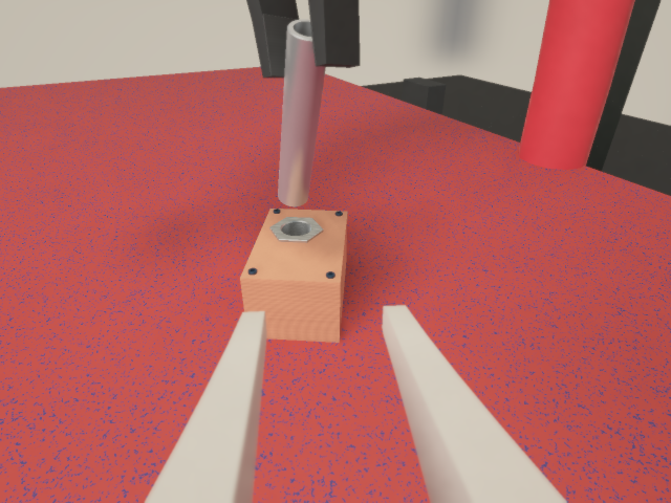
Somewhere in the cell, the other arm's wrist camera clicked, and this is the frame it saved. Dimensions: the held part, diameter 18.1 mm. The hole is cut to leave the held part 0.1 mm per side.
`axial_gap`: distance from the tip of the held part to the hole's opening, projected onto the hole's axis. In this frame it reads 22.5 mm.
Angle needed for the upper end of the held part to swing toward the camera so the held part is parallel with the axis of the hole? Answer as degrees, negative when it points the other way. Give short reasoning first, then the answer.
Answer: If it were straight, the held part would be seen about 65° from end-on
It's seen about 45° from end-on
Its upper end leans 65 - 45 = 20° toward the camera, so its tip points away from the camera
Answer: -20

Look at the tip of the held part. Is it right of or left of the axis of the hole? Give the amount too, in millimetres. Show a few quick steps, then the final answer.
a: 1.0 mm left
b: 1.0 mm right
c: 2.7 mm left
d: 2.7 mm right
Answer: Tip at (293, 195), hole at (296, 227)
Gap along the axis ≈ 22.5 mm
Pushed straight in, it lands at (294, 228)
Its miss has a component of 1.7 px left
Scale that way ≈ 1.62 px/mm
Offset = 1.7 / 1.62 = 1.0 mm
Answer: a

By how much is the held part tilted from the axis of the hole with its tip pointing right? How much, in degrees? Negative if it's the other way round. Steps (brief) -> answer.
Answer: Tip at (293, 195)
50 mm back along its center line: (299, 124)
If it were straight, that would be at (289, 109)
The difference has a component of 9.9 px right
At about 1.94 px/mm, that's 9.9 / 1.94 = 5.1 mm
Its upper end leans asin(5.1 / 50) = 6° that way, so its tip points left
Answer: -6
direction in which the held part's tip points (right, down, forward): [-0.14, 0.61, 0.78]
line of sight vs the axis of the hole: 61°
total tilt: 21°
